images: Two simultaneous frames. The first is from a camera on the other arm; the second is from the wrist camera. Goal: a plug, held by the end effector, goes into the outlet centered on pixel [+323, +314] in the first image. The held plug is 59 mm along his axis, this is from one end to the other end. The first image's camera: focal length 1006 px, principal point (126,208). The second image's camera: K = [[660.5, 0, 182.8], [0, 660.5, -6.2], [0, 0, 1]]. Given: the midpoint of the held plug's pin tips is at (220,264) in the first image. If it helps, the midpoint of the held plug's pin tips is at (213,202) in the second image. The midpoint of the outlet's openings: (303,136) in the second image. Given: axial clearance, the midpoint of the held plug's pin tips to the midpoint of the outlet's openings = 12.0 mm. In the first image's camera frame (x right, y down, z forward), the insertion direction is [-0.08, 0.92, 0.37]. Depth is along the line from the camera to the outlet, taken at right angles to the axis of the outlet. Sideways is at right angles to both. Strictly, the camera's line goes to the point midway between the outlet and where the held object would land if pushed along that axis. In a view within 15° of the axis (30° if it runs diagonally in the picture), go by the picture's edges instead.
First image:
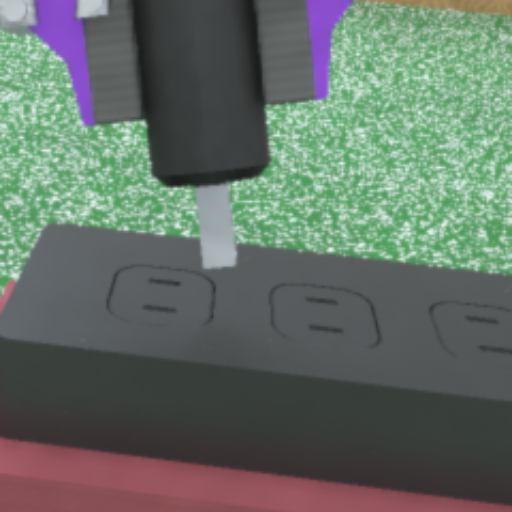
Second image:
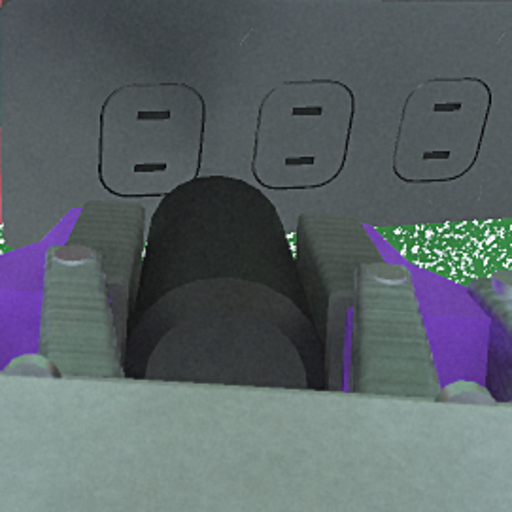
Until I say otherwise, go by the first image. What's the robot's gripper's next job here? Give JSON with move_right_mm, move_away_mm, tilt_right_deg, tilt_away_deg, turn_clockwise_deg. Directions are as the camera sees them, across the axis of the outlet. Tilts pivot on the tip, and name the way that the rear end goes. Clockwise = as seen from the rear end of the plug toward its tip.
{"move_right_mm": 22.0, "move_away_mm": 9.0, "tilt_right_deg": 14, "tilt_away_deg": -16, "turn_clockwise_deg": 0}
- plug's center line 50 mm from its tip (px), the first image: (194,12)
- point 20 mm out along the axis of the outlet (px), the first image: (338,226)
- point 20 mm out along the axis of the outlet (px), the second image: (339,191)
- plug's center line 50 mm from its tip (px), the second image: (222,345)
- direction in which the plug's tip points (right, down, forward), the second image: [0.02, -0.05, 1.00]
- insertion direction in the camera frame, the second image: [-0.18, -0.33, 0.92]
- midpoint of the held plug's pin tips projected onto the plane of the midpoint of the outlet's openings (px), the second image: (201,168)
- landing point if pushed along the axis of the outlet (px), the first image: (214,317)
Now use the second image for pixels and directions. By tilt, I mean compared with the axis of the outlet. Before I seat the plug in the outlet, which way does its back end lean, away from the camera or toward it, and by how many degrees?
Toward the camera, by 21 degrees.
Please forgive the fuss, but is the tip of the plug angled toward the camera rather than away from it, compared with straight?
No
